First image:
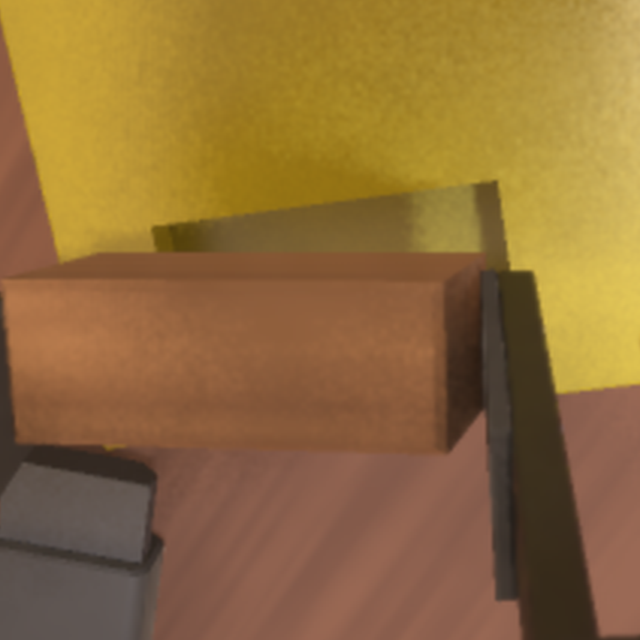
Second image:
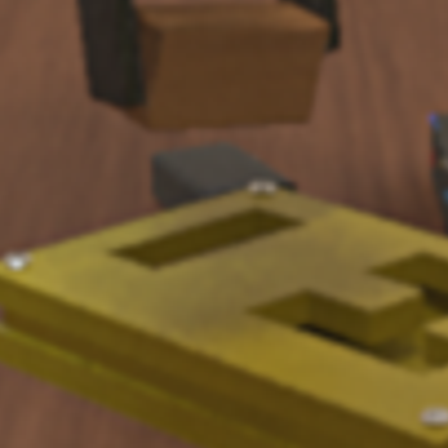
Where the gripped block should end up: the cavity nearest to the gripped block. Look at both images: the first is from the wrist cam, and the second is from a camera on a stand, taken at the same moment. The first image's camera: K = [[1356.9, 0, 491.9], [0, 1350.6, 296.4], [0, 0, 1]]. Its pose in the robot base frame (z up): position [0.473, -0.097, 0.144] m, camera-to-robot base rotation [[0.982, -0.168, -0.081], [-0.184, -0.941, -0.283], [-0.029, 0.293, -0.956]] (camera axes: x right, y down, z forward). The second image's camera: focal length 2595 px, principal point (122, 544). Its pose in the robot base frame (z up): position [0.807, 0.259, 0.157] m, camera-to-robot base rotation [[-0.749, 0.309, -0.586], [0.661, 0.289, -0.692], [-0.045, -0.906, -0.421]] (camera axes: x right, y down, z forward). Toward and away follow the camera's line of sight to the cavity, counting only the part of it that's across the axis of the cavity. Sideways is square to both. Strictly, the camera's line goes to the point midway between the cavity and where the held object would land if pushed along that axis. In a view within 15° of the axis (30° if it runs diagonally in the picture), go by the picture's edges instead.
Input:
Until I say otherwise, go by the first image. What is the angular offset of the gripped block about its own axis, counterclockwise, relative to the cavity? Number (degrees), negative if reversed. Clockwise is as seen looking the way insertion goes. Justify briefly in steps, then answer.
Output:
Across its leading end, its midline runs from (292, 259) to (297, 387)
Matched to the cavity, that would run from (285, 260) to (304, 387)
So it's rolled about 6° clockwise
Answer: -6

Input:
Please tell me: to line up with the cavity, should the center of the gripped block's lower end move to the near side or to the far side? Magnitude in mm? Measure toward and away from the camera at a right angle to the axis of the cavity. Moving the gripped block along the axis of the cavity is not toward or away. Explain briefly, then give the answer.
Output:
The first image: leading end at (294, 324), cavity at (334, 270)
The second image: leading end at (209, 116), cavity at (207, 237)
Let g be the gap along the axis, d the offset away from the first image's camera, and s the offset to the right in the first image
s ≈ -1.2 mm
In the first image it looks 7.1 mm out along the axis: 0.31 g + 0.95 d + 0.01 s = 7.1
In the second image it looks 25.7 mm out along the axis: 0.95 g + 0.31 d - 0.02 s = 25.7
Solving: g = 27.5 mm, d = -1.5 mm
Answer: Far side, 1.5 mm

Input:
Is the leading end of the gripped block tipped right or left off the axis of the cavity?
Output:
Right

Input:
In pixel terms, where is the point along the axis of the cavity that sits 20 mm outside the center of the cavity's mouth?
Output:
(310, 319)

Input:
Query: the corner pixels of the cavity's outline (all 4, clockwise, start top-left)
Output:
(150, 226), (497, 180), (517, 314), (179, 357)

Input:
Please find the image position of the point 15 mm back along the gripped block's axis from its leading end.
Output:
(245, 351)

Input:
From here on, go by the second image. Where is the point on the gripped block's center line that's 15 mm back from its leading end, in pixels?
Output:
(221, 48)

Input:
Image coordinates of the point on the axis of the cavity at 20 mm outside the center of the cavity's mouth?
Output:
(204, 148)

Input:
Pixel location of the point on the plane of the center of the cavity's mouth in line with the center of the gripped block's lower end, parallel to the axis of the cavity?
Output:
(213, 239)

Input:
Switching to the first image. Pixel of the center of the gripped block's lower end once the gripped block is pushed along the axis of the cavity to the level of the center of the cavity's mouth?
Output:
(331, 256)
